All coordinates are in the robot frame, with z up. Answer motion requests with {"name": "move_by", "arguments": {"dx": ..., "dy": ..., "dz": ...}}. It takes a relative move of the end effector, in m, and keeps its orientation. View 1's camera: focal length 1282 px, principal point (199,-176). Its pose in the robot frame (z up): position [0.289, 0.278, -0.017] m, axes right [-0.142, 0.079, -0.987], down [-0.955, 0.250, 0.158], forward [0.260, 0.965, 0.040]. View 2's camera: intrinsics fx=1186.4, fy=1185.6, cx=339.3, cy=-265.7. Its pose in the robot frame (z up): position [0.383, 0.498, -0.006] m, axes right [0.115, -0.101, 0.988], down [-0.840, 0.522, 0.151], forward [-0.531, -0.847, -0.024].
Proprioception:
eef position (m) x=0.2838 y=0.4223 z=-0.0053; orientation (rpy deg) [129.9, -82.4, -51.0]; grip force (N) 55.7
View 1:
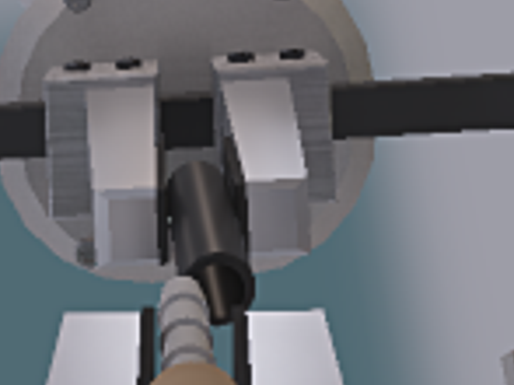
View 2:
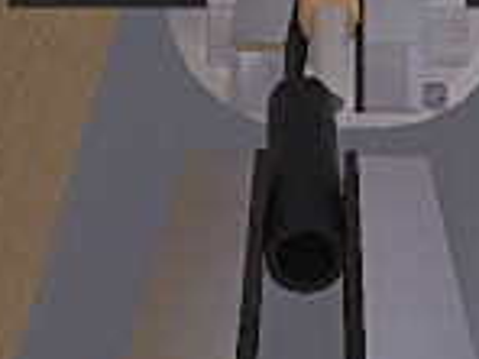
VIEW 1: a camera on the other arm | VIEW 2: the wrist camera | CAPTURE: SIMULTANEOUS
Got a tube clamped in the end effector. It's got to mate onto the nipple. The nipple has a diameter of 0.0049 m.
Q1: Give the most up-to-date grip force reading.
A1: 55.7 N

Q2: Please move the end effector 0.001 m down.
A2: {"name": "move_by", "arguments": {"dx": 0.0000, "dy": 0.0000, "dz": -0.0010}}
